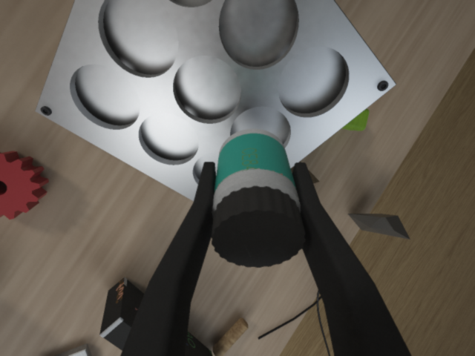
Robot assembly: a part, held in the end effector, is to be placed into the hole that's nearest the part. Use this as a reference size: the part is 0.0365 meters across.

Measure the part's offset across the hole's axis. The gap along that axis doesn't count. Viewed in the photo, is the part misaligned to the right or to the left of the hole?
Left
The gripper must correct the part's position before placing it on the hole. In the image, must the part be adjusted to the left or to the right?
To the right
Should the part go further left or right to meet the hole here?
right
